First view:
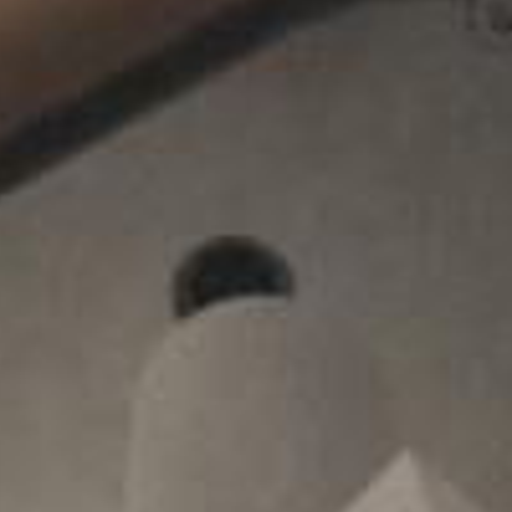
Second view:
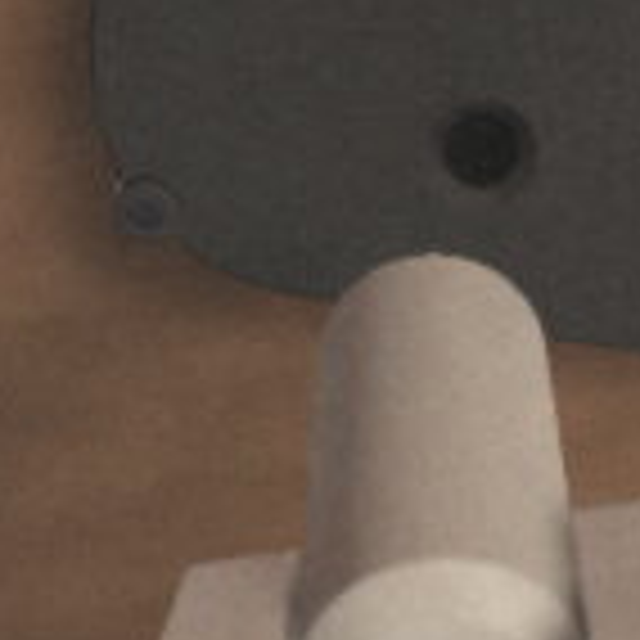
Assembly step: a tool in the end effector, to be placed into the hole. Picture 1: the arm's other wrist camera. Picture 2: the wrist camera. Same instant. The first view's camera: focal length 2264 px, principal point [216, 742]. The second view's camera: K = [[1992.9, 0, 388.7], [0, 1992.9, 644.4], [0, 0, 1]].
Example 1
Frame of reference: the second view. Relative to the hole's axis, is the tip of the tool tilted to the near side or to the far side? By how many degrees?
0 deg

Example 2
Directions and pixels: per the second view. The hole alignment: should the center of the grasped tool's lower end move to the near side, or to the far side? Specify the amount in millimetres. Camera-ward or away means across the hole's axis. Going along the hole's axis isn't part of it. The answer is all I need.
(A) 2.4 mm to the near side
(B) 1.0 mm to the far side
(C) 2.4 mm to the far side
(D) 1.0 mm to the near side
A

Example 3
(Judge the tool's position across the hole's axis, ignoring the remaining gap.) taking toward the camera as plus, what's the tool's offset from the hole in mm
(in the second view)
-2.4 mm

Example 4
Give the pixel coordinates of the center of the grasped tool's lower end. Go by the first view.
[258, 299]

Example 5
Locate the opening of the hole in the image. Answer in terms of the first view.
[233, 294]

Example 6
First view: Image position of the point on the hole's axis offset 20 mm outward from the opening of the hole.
[235, 423]

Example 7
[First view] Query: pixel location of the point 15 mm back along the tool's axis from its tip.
[262, 403]

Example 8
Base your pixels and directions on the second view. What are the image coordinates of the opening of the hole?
[481, 156]

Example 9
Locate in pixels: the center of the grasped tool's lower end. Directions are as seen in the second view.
[427, 257]

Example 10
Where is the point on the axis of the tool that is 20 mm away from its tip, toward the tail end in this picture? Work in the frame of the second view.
[432, 384]

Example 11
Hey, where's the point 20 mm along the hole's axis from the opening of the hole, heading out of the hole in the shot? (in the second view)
[492, 261]

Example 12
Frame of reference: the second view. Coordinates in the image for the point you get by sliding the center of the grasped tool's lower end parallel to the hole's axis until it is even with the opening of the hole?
[424, 192]

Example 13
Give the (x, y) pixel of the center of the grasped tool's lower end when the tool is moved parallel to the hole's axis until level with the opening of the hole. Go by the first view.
[255, 225]
